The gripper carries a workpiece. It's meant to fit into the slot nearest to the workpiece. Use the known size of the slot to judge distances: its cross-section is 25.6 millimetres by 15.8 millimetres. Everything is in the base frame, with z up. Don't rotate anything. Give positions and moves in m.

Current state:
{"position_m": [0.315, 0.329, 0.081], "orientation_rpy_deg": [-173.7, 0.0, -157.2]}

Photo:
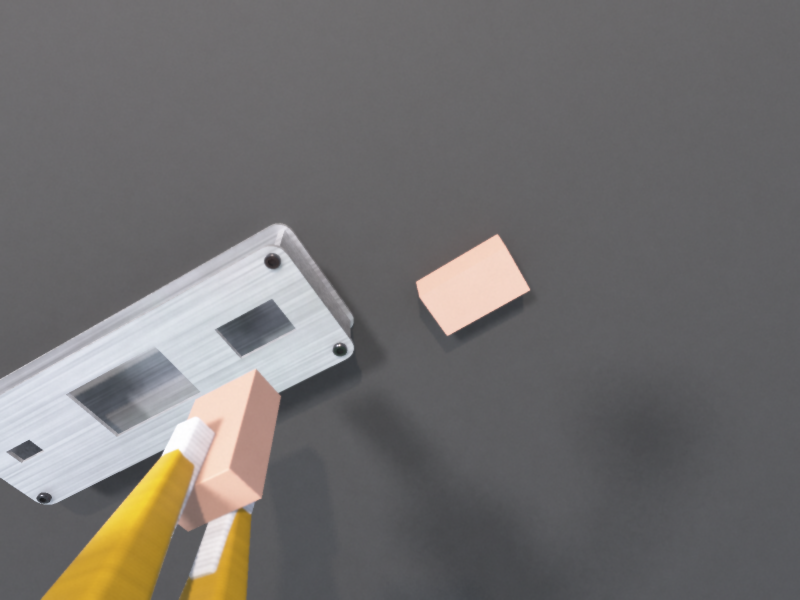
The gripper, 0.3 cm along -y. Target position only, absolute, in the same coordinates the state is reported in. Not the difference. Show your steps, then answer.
Now at [0.315, 0.329, 0.081]
Move by [0.000, -0.003, 0.000]
x: 0.315 + 0.000 = 0.315
y: 0.329 - 0.003 = 0.326
z: 0.081 + 0.000 = 0.081
Final answer: [0.315, 0.326, 0.081]
